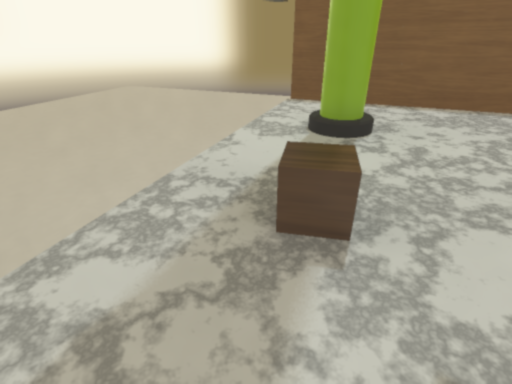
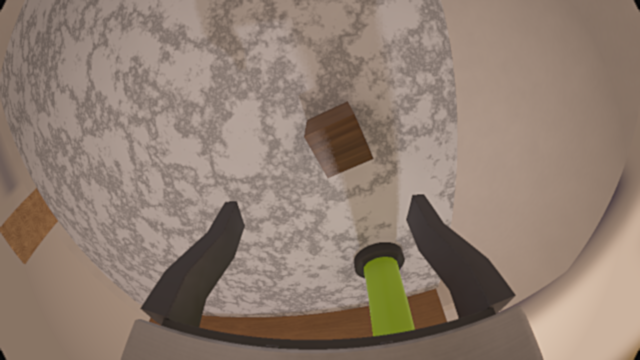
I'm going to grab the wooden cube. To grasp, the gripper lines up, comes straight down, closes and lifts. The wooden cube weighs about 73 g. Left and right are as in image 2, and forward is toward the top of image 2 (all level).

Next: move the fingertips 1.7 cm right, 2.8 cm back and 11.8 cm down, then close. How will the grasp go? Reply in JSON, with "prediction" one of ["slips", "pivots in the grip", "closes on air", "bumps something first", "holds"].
{"prediction": "slips"}

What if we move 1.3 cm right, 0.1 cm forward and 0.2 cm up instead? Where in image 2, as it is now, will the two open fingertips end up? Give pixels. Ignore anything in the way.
(260, 215) and (428, 207)

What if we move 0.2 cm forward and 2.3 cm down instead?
(249, 190) and (398, 184)

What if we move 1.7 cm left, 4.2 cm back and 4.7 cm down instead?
(247, 214) and (362, 211)

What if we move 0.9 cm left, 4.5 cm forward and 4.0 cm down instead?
(234, 121) and (389, 114)
